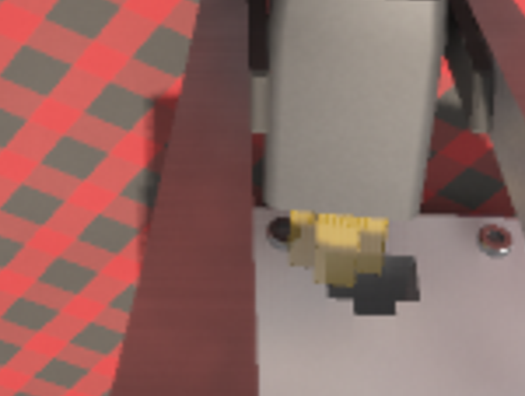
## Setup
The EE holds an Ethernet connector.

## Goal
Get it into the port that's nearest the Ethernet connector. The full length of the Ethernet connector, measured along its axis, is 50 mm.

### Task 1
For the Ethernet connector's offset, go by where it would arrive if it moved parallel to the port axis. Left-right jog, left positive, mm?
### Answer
-5 mm
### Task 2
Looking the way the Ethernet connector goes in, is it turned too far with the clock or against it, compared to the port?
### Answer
With it
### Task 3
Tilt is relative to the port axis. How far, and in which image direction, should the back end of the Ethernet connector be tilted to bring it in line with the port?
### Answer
3° to the right
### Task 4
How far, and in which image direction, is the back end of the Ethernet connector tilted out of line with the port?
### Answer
3° to the left
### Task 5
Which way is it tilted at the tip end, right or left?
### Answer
right
